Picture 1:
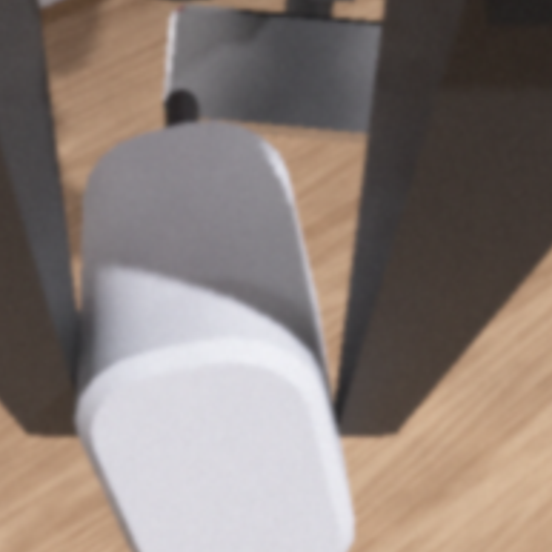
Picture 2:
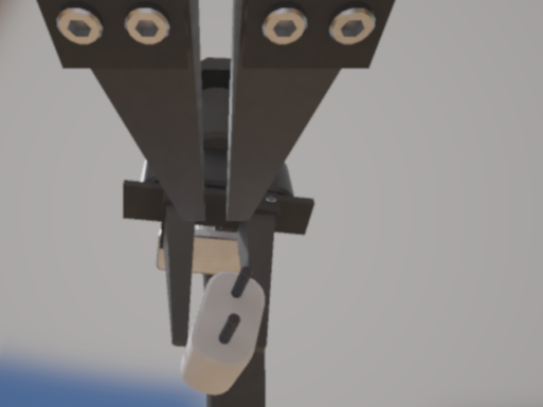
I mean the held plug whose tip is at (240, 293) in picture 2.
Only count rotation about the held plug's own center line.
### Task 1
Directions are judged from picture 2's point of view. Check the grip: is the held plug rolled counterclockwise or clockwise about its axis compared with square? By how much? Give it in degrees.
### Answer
13 degrees clockwise

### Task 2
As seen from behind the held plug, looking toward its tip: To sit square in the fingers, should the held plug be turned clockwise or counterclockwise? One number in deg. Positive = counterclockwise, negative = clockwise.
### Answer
-13

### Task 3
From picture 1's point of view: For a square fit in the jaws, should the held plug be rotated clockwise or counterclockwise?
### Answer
Clockwise

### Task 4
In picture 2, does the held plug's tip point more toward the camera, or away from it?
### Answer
Toward
